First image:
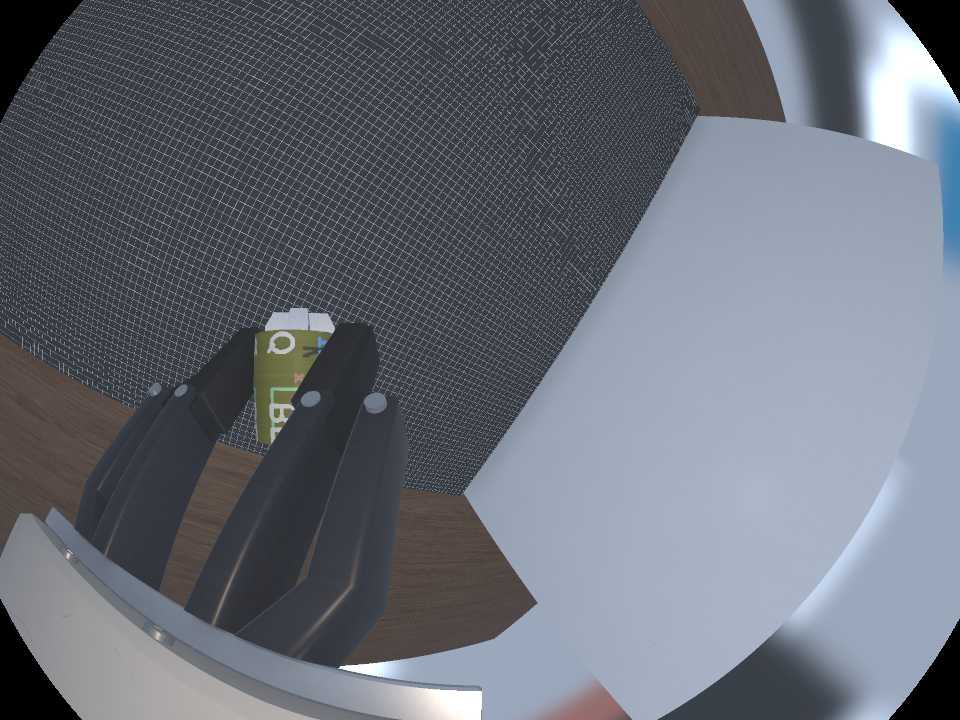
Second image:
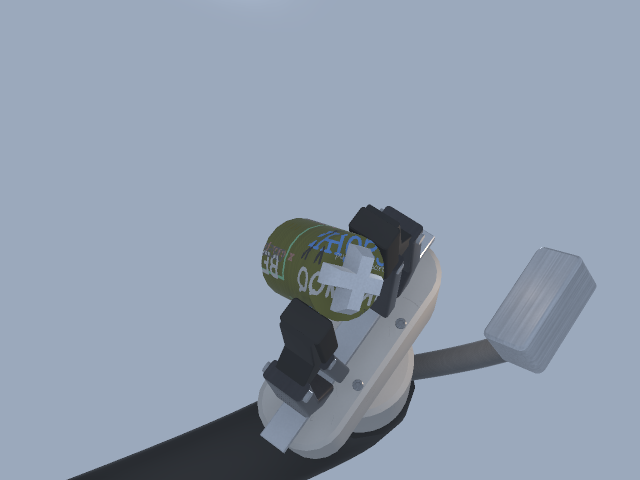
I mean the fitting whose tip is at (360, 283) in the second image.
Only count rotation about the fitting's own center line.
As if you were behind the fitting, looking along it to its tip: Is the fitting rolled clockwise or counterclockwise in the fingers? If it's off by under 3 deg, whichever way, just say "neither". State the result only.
clockwise
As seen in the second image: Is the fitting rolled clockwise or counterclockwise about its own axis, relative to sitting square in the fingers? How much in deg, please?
counterclockwise, 26 deg
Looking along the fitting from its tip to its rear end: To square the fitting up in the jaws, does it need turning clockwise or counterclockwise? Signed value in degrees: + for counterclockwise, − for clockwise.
-26
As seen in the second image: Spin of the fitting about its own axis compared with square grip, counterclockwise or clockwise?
counterclockwise
